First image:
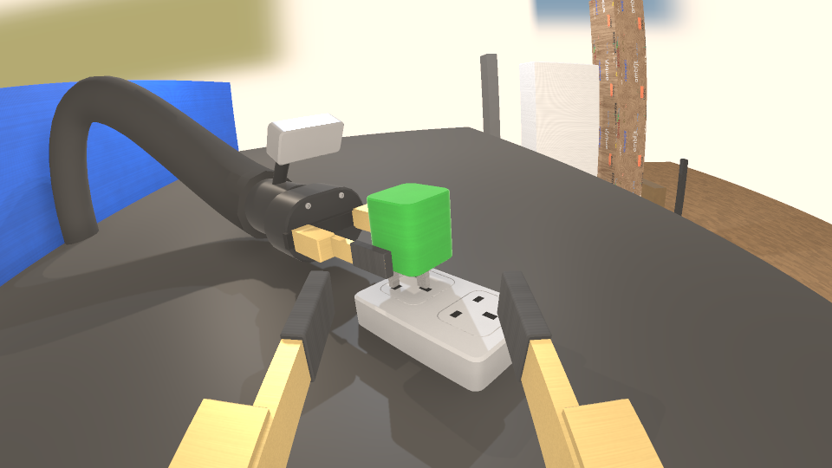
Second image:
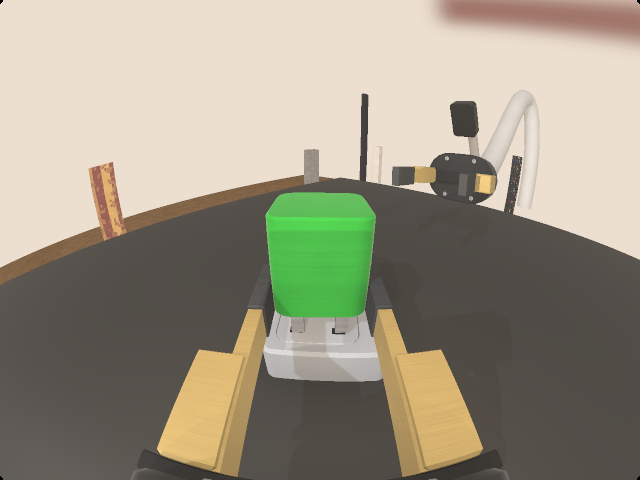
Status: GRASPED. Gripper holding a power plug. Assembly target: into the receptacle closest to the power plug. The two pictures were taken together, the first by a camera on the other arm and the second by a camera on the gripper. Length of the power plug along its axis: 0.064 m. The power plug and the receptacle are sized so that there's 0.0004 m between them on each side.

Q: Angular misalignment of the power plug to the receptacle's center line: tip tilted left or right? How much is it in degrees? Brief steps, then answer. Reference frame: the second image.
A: Tip at (319, 318)
50 mm back along its center line: (320, 234)
If it were straight, that would be at (319, 234)
The difference has a component of 0.9 px right
At about 2.24 px/mm, that's 0.9 / 2.24 = 0.4 mm
Its tail end leans asin(0.4 / 50) = 0° that way
So: 0°

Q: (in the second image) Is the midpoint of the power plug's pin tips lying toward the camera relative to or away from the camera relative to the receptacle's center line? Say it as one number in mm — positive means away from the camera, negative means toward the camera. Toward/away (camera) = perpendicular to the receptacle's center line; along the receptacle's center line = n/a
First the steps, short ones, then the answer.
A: The second image: tip at (319, 318), receptacle at (318, 318)
The first image: tip at (415, 283), receptacle at (417, 285)
Let g be the gap along the axis, d the offset away from the second image's camera, and s the offset to the right in the second image
s ≈ 0.5 mm
In the second image it looks 0.0 mm out along the axis: 0.74 g + 0.67 d = 0.0
In the first image it looks 1.3 mm out along the axis: 0.88 g - 0.33 d - 0.34 s = 1.3
Solving: g = 1.2 mm, d = -1.3 mm
So: -1.3

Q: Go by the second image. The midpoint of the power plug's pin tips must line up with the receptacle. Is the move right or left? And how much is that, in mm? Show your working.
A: Tip at (319, 318), receptacle at (318, 318)
Gap along the axis ≈ 1.2 mm
Pushed straight in, it lands at (319, 320)
Its miss has a component of 0.9 px right
Scale that way ≈ 1.81 px/mm
Offset = 0.9 / 1.81 = 0.5 mm
So: Left, 0.5 mm
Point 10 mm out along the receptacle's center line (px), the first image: (416, 272)
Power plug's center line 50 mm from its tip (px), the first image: (409, 214)
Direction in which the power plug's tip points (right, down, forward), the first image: [0.07, 0.93, 0.36]
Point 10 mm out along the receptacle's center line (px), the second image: (318, 304)
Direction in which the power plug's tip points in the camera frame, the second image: [-0.01, 0.91, 0.40]
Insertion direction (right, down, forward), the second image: [0.00, 0.91, 0.40]
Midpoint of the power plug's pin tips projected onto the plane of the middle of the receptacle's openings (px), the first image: (415, 284)
